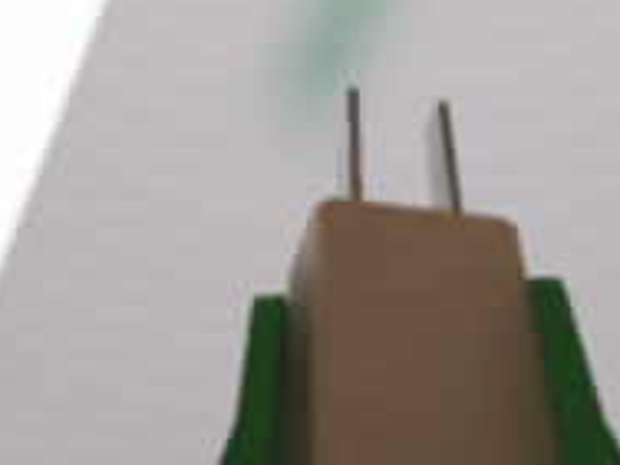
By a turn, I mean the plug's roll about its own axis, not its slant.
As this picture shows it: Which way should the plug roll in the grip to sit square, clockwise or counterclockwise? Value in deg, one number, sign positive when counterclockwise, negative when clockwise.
17
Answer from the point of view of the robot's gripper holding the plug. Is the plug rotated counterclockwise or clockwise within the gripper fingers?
Clockwise
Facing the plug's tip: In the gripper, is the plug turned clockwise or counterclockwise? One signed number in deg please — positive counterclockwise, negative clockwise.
17
